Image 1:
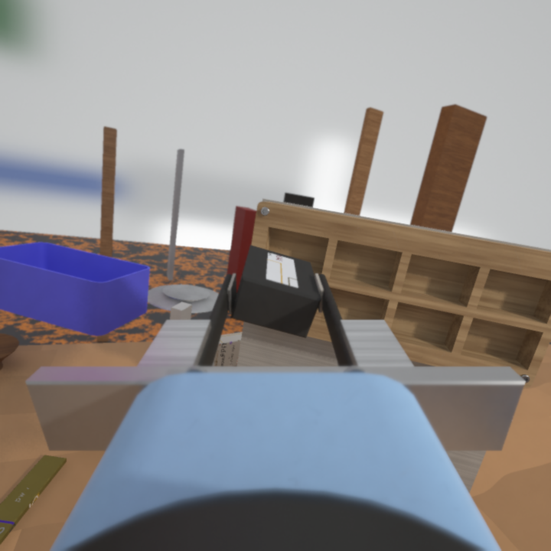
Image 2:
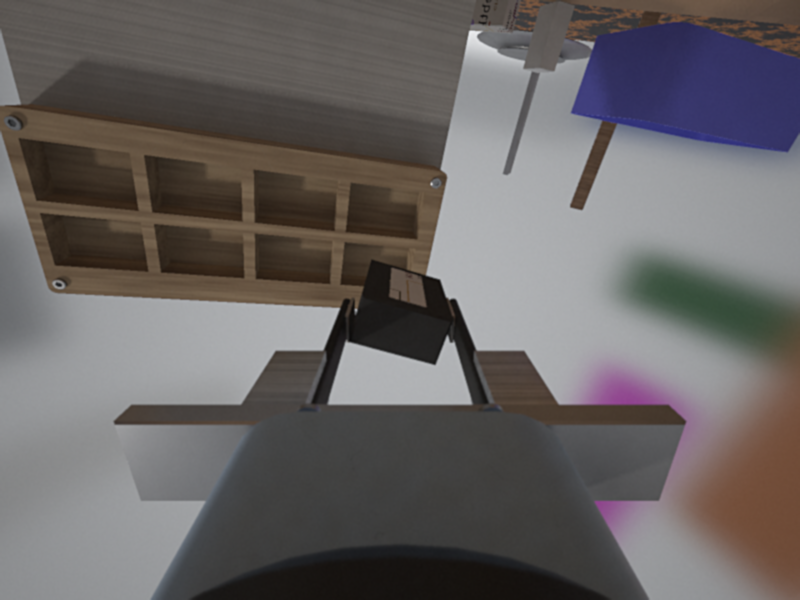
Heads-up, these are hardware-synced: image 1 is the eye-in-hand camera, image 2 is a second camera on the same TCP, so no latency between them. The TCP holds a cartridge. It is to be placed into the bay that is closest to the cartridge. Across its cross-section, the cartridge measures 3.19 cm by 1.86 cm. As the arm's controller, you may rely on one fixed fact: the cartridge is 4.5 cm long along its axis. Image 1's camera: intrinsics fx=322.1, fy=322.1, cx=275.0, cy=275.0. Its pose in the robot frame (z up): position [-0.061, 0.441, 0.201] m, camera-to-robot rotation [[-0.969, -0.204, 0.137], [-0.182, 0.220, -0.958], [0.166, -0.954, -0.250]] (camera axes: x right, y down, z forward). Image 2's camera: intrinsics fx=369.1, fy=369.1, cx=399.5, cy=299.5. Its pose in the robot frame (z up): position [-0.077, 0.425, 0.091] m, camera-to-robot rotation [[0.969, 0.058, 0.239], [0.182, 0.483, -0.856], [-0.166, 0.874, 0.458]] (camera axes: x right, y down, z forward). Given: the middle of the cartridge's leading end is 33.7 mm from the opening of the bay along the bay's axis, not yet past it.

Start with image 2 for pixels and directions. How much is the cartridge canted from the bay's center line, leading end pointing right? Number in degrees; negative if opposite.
+8

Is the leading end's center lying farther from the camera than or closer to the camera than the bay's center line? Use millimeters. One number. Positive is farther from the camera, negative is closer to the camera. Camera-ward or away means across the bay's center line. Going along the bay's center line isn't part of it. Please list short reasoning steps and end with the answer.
Leading end at [400, 287], bay at [377, 266]
Gap along the axis ≈ 33.7 mm
Pushed straight in, it lands at [388, 258]
Its miss has a component of 4.0 px closer to the camera
Scale that way ≈ 1.72 px/mm
Offset = 4.0 / 1.72 = 2.3 mm
Final answer: -2.3

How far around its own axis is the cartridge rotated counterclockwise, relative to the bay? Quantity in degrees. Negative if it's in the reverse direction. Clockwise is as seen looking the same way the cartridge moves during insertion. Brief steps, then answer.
Across its leading end, its midline runs from [368, 278] to [431, 296]
Matched to the bay, that would run from [367, 282] to [432, 292]
So it's rolled about 8° clockwise
Final answer: -8

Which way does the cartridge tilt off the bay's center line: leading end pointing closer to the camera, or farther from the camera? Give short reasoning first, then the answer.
If it were straight, the cartridge would be seen about 29° from end-on
It's seen about 19° from end-on
Its tail end leans 29 - 19 = 10° closer to the camera, so its leading end points farther from the camera
Final answer: Farther

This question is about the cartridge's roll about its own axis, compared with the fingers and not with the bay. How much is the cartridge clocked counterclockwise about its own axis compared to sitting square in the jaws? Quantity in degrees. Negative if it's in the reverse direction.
-17

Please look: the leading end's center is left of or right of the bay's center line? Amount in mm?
6.8 mm right

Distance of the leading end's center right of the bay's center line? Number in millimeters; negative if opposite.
+6.8
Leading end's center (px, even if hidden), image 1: [275, 269]
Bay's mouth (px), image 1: [294, 252]
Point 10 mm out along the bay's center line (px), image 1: [292, 254]
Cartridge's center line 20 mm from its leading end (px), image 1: [275, 284]
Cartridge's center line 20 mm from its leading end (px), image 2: [400, 304]
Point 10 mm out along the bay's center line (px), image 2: [380, 274]
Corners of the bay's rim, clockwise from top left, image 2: [344, 242], [415, 248], [407, 289], [340, 284]
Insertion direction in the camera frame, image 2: [-0.18, -0.48, 0.86]
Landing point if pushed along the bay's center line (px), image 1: [285, 258]

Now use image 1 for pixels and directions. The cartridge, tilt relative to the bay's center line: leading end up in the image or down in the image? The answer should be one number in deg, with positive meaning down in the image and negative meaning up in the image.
-8

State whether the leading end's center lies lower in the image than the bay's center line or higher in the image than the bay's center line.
Lower
